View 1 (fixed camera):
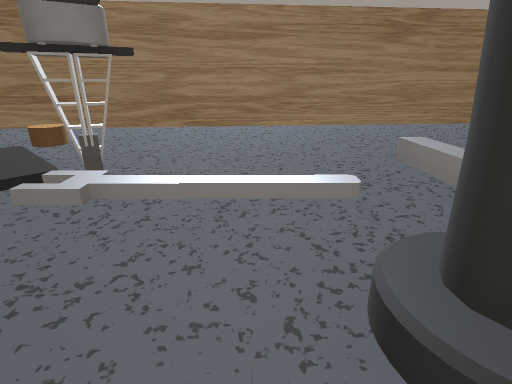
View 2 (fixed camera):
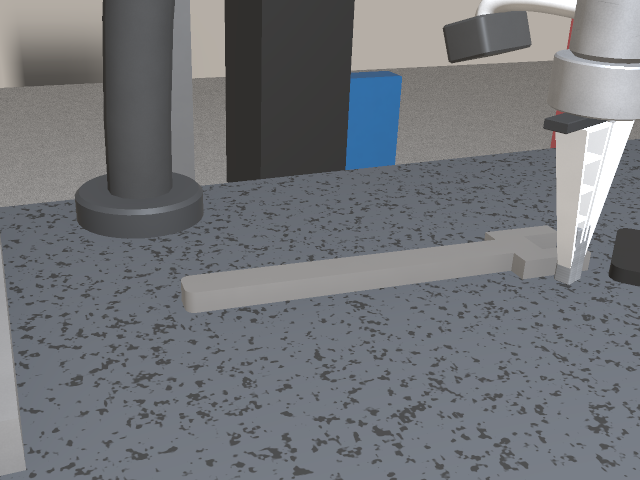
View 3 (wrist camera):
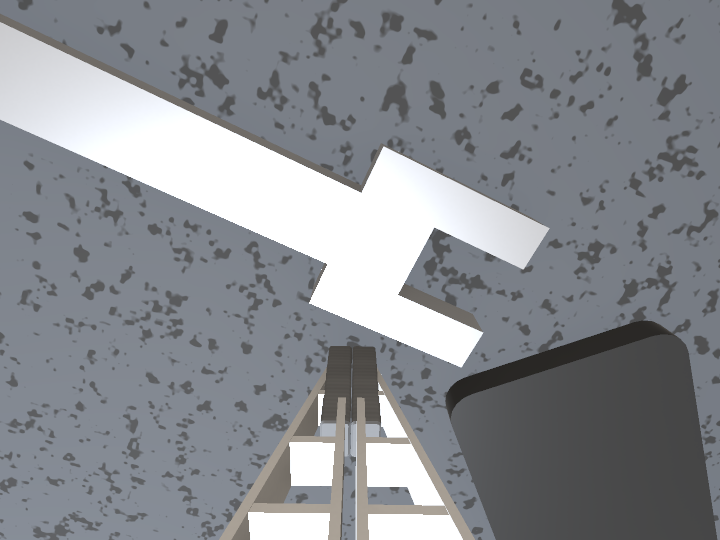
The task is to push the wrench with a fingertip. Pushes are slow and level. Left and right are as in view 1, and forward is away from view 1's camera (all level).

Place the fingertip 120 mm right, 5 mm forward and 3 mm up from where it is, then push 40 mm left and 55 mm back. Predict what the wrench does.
It slides along with almost no turn.
